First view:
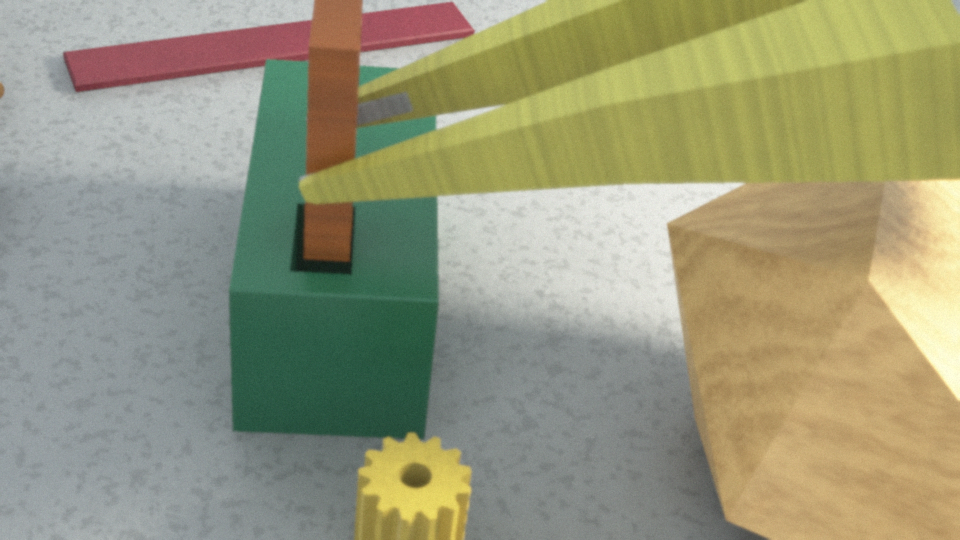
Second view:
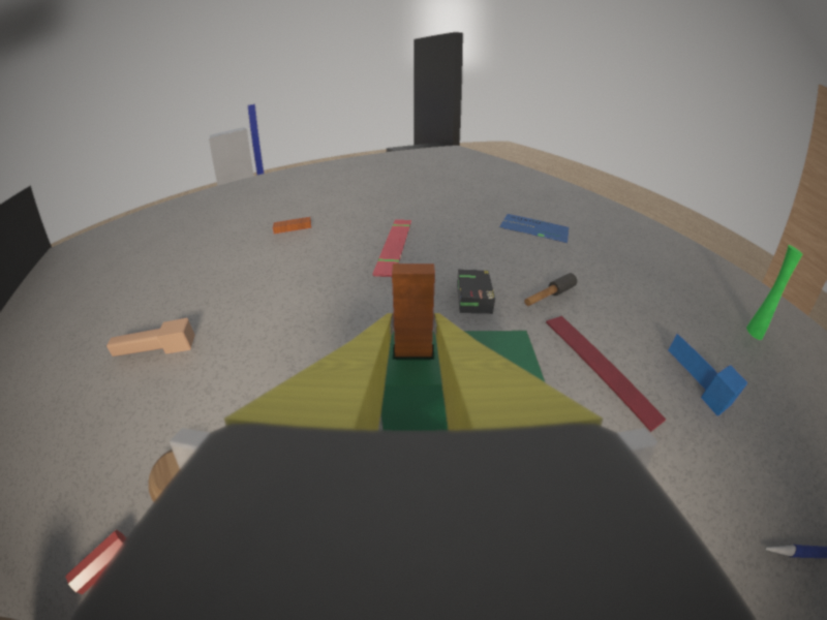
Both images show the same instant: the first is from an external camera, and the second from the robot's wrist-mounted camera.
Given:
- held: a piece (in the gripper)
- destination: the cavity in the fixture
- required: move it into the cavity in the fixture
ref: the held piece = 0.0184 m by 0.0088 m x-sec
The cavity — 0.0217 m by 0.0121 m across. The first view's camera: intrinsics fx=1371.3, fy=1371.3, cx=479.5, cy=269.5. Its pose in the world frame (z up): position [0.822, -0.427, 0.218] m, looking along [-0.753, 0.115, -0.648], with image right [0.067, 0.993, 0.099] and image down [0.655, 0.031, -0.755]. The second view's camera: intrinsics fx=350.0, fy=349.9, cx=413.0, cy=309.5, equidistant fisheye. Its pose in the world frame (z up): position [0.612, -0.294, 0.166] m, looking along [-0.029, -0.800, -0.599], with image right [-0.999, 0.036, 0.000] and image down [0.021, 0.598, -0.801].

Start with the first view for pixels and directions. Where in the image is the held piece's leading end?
(329, 230)
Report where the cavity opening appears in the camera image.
(323, 237)
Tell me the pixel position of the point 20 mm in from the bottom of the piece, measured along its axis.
(332, 149)
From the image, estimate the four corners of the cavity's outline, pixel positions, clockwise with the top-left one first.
(297, 203), (355, 206), (351, 274), (289, 271)
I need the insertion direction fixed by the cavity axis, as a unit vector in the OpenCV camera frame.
[-0.10, 0.75, 0.65]
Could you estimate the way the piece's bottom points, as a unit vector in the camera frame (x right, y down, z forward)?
[-0.10, 0.75, 0.65]
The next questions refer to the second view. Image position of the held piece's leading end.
(413, 350)
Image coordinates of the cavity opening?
(413, 351)
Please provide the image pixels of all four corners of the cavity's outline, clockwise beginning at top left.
(393, 343), (433, 343), (434, 359), (392, 359)
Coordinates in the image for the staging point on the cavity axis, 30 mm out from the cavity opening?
(413, 305)
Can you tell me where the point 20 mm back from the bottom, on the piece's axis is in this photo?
(413, 319)
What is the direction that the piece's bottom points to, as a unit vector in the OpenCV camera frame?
[0.00, 0.80, 0.60]
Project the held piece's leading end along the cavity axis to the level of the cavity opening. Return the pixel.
(413, 353)
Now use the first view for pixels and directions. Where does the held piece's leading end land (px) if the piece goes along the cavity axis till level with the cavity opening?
(328, 238)
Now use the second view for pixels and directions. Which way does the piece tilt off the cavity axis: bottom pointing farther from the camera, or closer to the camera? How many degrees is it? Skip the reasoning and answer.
0.1 degrees farther
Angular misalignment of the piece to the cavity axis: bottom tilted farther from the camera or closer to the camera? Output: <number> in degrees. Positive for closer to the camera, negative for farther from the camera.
-0.1
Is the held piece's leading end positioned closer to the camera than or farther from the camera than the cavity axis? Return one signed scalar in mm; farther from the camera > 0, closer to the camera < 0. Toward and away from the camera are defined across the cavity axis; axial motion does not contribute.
-1.0
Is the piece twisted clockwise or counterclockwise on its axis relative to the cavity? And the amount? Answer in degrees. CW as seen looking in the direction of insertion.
0.0 degrees
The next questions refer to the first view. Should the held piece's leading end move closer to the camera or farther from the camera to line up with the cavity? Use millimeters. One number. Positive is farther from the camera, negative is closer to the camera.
0.1
